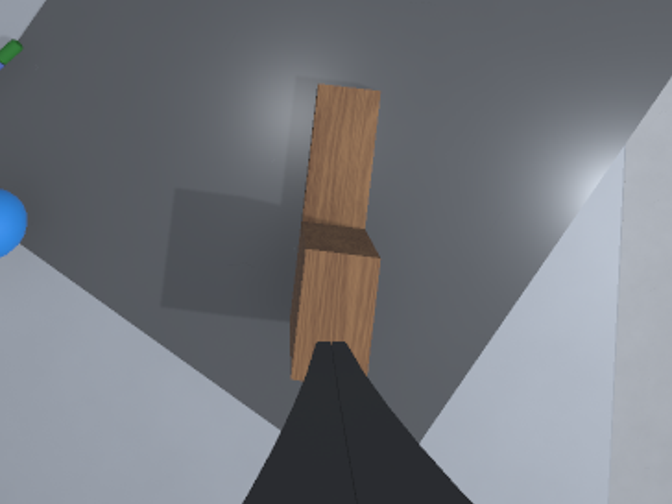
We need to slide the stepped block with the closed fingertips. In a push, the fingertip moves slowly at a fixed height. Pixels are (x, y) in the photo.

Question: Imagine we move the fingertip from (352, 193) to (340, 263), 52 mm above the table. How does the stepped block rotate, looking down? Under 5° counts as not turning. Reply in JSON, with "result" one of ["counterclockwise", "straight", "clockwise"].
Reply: {"result": "straight"}
